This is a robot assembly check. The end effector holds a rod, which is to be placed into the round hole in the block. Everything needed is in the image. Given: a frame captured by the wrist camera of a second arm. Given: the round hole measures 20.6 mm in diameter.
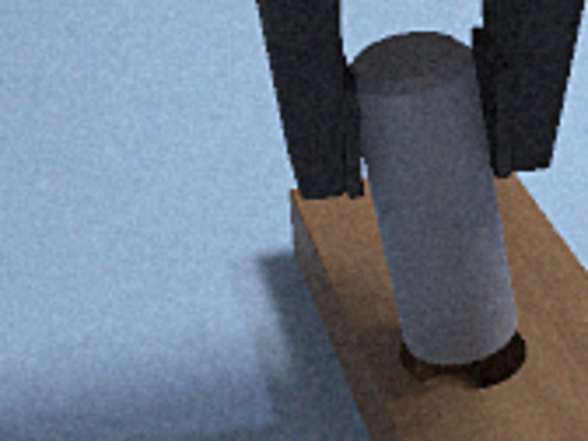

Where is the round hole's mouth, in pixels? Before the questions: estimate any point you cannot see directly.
(463, 350)
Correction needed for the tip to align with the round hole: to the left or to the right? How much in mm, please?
0 mm
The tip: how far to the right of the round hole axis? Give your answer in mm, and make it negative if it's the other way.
0
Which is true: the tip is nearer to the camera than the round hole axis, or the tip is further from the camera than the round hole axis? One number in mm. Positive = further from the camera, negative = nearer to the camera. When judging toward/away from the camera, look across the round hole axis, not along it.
1
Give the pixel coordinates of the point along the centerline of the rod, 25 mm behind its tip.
(436, 205)
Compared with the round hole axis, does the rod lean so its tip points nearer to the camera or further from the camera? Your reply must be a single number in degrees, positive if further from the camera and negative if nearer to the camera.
2
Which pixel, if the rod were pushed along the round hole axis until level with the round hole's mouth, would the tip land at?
(462, 348)
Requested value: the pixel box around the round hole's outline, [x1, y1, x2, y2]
[399, 313, 526, 391]
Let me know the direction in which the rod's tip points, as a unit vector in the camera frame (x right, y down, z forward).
[0.12, 0.85, 0.51]
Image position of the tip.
(462, 334)
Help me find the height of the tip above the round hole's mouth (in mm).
3
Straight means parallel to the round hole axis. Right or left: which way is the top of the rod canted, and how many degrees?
Left, 8 degrees
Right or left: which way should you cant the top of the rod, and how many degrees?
Right, 8 degrees
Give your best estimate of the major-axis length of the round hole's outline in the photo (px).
127
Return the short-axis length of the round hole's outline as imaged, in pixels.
77
